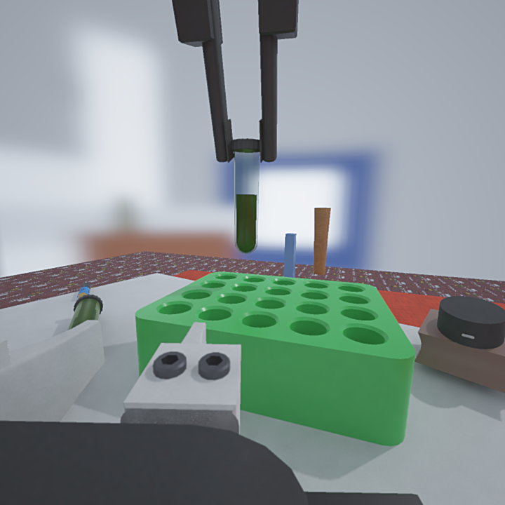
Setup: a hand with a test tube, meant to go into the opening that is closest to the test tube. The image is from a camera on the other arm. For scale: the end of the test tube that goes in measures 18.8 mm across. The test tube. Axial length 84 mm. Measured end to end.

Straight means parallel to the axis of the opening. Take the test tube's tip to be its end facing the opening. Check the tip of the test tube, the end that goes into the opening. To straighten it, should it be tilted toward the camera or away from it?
Toward the camera
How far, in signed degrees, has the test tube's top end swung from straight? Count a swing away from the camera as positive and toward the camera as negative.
-6°
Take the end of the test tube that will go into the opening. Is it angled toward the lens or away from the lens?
Away from the lens
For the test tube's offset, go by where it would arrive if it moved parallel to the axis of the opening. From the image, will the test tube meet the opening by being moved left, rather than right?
Yes
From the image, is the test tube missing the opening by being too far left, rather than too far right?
No
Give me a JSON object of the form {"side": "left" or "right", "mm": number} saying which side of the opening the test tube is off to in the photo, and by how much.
{"side": "right", "mm": 1}
